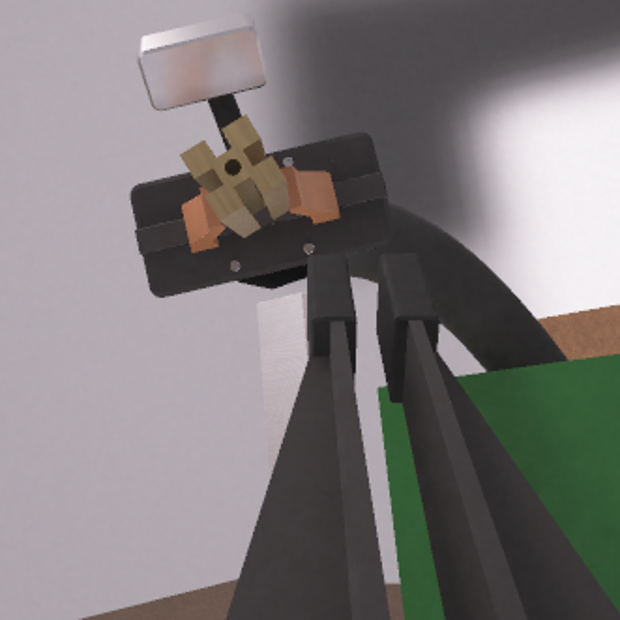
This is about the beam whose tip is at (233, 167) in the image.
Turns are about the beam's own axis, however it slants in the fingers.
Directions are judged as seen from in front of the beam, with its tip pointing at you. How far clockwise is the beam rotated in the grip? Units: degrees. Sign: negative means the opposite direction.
-18
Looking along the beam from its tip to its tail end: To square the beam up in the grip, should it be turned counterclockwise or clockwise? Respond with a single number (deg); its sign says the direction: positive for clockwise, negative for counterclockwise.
+18
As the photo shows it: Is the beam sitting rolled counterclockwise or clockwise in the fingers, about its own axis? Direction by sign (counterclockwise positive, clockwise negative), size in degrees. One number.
+18
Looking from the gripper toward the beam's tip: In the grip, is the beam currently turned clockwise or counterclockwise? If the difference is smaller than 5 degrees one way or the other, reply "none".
clockwise
